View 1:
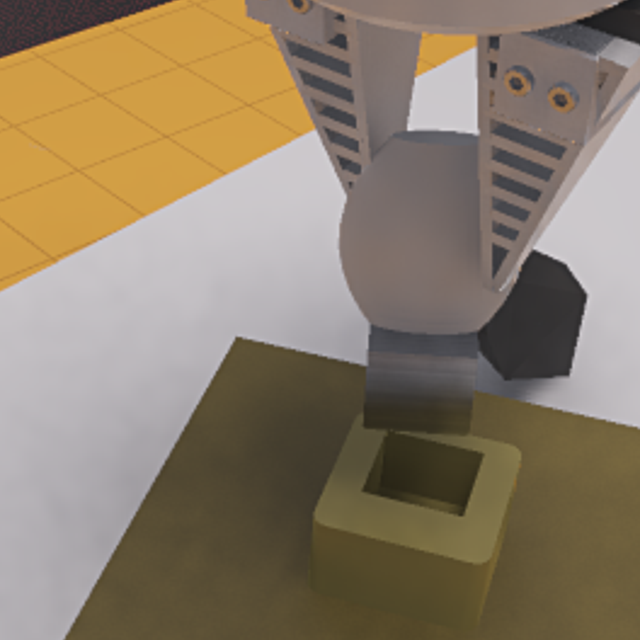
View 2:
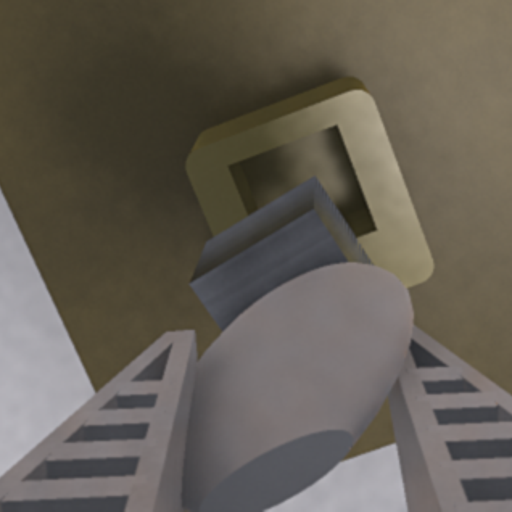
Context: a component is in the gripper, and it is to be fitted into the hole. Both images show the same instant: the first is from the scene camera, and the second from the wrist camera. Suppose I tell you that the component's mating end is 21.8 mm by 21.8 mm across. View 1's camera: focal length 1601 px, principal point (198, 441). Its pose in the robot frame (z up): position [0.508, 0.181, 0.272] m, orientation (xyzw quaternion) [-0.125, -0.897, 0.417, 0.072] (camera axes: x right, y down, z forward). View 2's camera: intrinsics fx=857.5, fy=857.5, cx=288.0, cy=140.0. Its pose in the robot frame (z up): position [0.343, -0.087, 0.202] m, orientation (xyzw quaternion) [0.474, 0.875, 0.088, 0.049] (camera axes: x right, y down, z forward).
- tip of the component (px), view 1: (416, 402)
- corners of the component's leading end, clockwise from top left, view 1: (370, 369), (466, 376), (466, 436), (365, 428)

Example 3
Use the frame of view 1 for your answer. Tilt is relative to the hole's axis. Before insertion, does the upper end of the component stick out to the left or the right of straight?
left

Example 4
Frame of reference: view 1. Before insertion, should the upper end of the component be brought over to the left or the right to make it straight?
right
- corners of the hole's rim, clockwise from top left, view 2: (227, 165), (337, 124), (377, 230), (270, 269)
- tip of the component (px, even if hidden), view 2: (295, 258)
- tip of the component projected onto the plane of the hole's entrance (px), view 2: (294, 221)
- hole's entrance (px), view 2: (303, 198)

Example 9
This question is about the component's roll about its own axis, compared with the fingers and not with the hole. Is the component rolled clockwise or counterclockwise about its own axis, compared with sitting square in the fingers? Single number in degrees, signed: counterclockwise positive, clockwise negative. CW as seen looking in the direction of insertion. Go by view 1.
30
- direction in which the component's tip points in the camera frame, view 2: [0.04, -0.21, 0.98]
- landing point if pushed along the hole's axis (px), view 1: (405, 479)
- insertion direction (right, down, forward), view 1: [-0.03, 0.77, 0.64]
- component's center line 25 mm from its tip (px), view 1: (425, 304)

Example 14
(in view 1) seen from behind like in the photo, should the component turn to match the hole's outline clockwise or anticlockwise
clockwise

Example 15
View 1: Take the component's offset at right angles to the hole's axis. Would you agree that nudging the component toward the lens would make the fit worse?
Yes
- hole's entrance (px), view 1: (423, 472)
